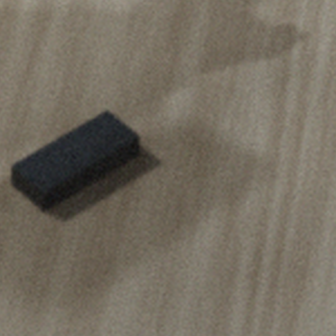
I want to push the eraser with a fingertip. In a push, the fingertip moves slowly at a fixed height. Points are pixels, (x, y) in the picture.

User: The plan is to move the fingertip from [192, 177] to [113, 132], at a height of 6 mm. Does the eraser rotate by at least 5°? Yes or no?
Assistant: Yes
